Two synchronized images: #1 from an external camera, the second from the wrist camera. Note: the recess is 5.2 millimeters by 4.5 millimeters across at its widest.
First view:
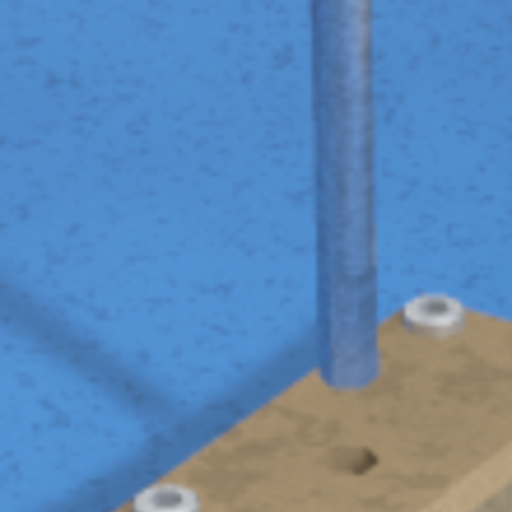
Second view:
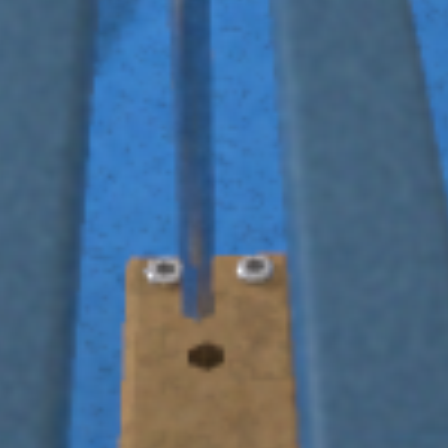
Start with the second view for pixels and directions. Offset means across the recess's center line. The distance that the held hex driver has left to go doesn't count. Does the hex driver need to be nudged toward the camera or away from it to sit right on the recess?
Toward it

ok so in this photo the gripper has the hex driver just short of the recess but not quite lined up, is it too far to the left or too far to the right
too far to the left

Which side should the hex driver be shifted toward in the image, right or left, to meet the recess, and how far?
Right, 1 mm

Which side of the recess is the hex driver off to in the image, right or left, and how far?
Left, 1 mm
